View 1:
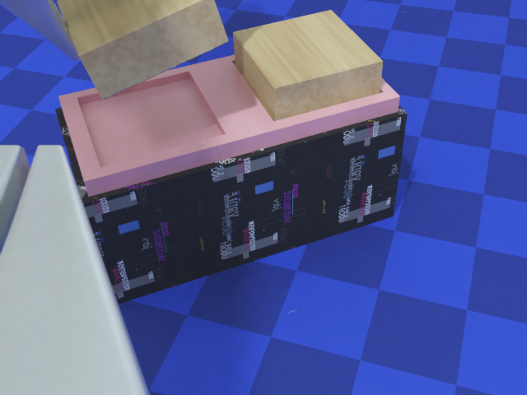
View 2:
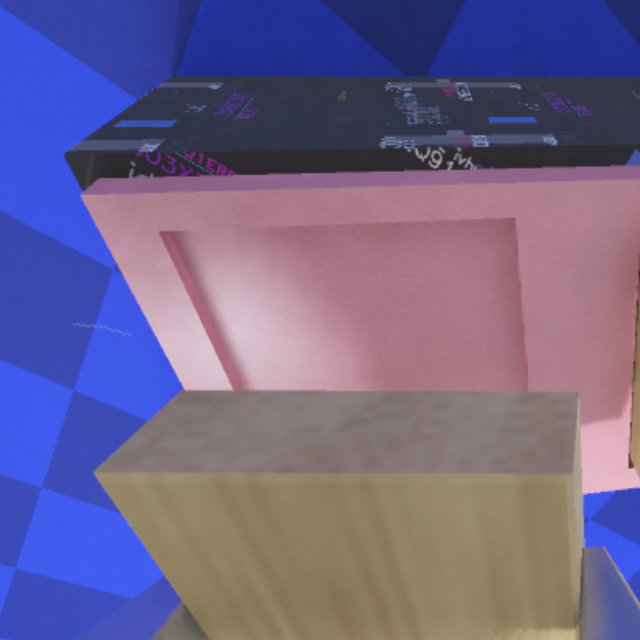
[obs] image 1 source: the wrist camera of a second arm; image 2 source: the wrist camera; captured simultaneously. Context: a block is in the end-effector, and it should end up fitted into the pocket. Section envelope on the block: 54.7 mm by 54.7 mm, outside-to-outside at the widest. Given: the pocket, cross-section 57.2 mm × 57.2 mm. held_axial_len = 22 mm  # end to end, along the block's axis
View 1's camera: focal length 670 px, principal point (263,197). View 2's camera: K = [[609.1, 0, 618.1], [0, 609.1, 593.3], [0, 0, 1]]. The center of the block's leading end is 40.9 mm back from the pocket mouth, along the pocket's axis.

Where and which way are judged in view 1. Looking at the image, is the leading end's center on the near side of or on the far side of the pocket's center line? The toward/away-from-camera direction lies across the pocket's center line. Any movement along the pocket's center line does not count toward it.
Near side
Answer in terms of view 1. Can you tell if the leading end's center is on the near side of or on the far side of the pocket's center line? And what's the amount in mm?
Near side, 7 mm
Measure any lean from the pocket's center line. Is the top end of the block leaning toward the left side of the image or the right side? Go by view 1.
Left side
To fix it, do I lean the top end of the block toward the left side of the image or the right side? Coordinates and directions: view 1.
Right side
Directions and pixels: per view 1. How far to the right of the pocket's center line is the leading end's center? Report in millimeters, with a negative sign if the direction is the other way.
6
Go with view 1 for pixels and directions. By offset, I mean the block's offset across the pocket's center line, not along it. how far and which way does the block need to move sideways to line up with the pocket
6 mm left
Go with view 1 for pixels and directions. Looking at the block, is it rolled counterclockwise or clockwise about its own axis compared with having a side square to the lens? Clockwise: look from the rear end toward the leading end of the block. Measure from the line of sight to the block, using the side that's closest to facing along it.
Counterclockwise
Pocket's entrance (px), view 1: (148,115)
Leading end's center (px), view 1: (149,43)
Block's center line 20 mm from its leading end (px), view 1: (130,1)
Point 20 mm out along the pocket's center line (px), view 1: (141,79)
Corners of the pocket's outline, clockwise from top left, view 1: (76,97), (188,71), (225,134), (100,167)
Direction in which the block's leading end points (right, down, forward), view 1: [0.26, 0.69, 0.68]
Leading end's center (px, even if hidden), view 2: (424,540)
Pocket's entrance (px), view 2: (387,381)
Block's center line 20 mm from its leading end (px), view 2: (395,626)
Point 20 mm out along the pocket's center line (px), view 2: (385,436)
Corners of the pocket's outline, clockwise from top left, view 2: (158,231), (515,217), (536,479), (289,507)
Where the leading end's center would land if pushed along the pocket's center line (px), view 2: (420,412)
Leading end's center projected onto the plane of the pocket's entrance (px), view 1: (162,121)
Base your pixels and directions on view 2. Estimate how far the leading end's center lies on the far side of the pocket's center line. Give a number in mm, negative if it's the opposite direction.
6
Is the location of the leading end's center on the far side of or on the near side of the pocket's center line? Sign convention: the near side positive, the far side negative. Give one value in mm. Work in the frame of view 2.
-6
